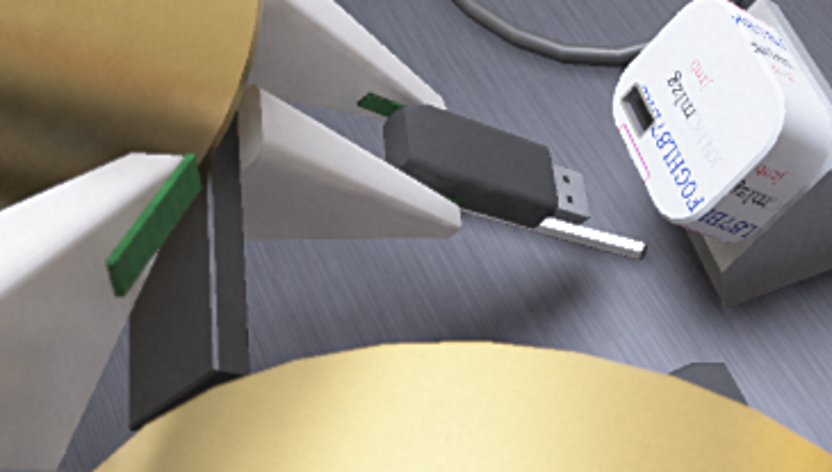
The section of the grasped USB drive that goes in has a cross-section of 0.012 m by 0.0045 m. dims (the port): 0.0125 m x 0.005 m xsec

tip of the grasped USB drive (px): (580, 200)
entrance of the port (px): (638, 110)
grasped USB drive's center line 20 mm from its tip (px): (511, 178)
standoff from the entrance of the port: 1.3 mm
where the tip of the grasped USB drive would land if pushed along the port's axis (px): (584, 201)
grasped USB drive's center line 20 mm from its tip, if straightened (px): (513, 176)
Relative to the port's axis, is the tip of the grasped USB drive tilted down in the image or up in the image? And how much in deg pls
2 degrees up
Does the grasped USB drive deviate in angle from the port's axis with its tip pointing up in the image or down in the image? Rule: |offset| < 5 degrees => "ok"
ok
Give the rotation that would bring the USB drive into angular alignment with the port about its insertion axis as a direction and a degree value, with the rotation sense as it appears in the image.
anticlockwise 14 deg
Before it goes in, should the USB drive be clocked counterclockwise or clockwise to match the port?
counterclockwise
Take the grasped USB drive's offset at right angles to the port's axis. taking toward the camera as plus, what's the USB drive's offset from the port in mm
-5.1 mm
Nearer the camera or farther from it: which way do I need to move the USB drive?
Nearer the camera.
